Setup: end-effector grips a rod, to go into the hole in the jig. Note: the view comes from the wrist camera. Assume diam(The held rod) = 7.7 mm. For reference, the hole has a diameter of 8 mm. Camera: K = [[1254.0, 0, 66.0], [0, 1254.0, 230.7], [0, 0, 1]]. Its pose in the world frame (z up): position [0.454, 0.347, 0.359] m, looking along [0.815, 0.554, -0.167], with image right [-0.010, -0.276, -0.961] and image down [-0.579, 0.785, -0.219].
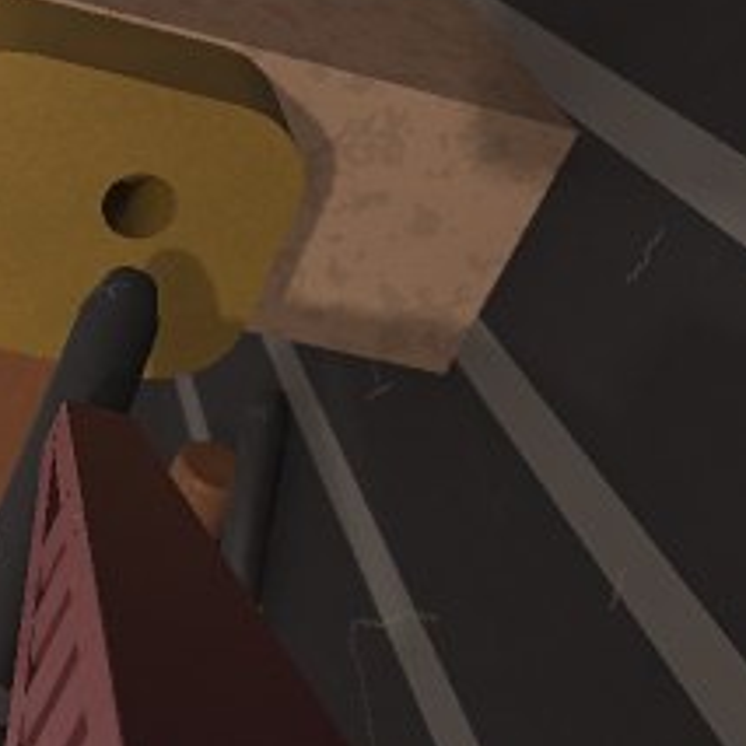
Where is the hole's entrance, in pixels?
x=139, y=206
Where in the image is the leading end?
x=131, y=285
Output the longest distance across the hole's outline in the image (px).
77
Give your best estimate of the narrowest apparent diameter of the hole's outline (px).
65
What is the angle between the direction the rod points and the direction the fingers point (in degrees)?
20.7
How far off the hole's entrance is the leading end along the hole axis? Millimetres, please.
11.8 mm
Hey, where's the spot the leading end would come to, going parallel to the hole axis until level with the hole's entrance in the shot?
x=123, y=222
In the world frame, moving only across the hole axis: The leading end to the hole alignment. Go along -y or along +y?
-y
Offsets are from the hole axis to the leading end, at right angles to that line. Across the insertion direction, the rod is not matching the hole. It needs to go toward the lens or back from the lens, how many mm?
Toward the lens, 1.6 mm.
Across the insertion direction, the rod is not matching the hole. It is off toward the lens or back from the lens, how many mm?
Back from the lens, 1.6 mm.
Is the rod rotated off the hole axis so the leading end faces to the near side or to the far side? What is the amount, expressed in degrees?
9.4° to the near side
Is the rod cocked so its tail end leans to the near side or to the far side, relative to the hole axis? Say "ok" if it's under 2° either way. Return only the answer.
Far side
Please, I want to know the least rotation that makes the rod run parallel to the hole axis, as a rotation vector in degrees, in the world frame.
[1, -15, 17]
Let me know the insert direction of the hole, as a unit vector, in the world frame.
[1.00, 0.07, 0.00]
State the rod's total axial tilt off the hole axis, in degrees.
22.5
